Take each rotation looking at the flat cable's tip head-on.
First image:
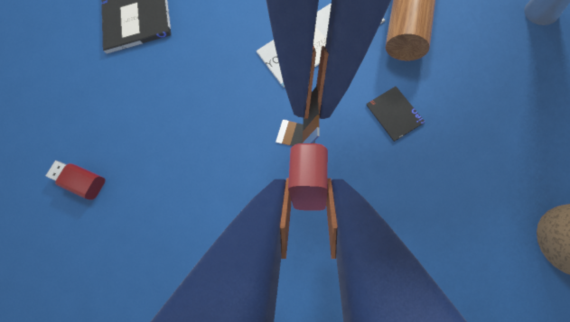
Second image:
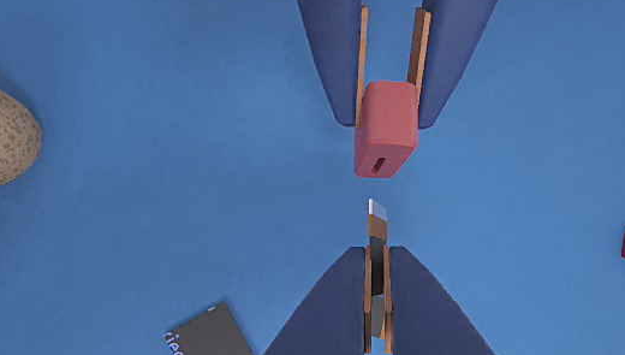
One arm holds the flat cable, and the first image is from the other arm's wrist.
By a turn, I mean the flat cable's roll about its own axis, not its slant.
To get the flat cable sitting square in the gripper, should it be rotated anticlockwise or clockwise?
Anticlockwise
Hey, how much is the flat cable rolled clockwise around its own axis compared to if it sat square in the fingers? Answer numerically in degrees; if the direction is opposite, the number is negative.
15.0
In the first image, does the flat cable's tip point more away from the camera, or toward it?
Toward
